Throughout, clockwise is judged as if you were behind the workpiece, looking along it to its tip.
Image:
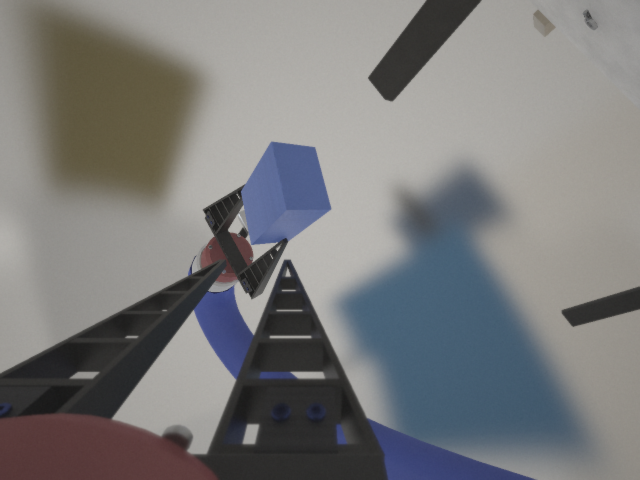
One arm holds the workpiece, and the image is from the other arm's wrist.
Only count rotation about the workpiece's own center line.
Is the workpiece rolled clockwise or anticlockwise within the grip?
anticlockwise

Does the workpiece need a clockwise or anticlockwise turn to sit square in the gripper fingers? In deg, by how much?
clockwise, 19°
